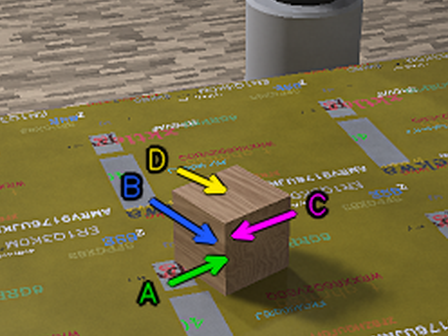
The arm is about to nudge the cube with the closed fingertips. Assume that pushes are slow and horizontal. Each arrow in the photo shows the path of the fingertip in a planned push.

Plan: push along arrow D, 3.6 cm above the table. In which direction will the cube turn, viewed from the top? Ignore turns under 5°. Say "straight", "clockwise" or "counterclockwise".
clockwise
